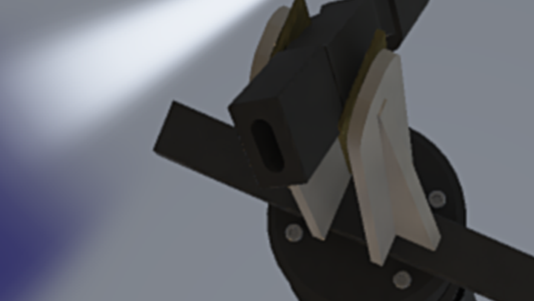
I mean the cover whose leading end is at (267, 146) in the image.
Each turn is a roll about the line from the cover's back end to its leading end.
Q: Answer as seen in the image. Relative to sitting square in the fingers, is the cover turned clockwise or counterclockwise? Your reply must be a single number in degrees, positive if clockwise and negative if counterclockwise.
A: -31
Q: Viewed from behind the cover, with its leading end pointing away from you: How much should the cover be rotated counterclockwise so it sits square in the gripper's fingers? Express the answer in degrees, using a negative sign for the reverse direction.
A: 31
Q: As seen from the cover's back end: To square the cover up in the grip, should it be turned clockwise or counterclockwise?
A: Counterclockwise
